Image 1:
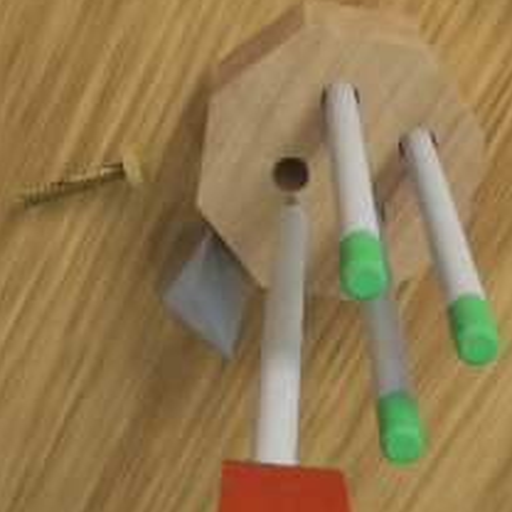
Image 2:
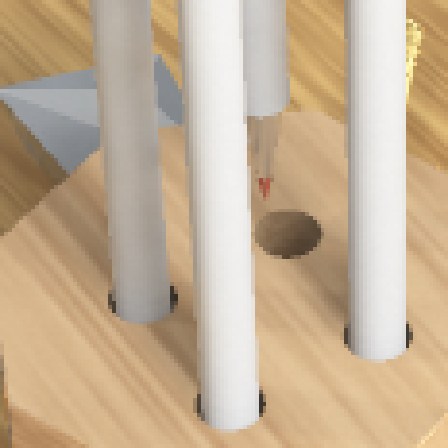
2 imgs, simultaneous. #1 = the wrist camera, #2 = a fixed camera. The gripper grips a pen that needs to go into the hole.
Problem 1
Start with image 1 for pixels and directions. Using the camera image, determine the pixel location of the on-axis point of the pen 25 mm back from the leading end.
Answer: (289, 231)

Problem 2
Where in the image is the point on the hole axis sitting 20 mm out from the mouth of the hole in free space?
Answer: (290, 201)

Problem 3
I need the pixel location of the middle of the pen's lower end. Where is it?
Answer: (292, 193)

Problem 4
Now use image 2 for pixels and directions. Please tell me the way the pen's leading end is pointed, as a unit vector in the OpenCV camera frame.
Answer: [0.00, 0.69, 0.73]

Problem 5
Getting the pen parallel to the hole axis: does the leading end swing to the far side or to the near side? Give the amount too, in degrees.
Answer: 2° to the far side

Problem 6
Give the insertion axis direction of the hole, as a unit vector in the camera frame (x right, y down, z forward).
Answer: [0.00, 0.66, 0.75]

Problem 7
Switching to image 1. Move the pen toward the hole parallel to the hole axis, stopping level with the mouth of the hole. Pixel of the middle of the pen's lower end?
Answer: (292, 185)

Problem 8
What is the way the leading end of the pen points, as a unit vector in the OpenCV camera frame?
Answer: [0.04, -0.43, 0.90]

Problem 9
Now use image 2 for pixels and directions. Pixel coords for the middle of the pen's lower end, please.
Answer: (265, 197)

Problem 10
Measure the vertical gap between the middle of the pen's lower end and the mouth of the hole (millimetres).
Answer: 6.1

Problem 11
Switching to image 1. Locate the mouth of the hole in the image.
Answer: (290, 174)

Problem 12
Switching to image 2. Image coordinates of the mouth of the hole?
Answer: (287, 233)

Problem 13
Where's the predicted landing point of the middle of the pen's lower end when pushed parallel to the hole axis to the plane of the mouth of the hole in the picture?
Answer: (266, 229)

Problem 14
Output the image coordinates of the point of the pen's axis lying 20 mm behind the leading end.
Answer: (260, 85)

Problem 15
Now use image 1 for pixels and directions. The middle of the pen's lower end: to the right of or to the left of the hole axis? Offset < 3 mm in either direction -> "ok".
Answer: ok
